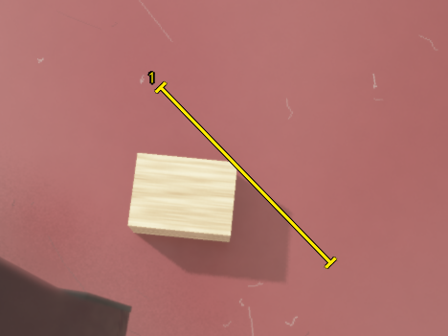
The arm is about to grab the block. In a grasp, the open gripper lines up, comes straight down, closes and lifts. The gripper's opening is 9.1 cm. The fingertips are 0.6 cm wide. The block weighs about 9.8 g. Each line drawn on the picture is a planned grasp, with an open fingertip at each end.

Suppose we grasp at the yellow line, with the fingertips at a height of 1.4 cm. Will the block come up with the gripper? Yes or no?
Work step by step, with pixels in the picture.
Open fingertips: (160, 87) and (330, 262)
Way in: clear.
The fingers overlap it by 0.3 cm from their tips.
They only catch its edge, so the first finger pushes it aside.
Answer: No
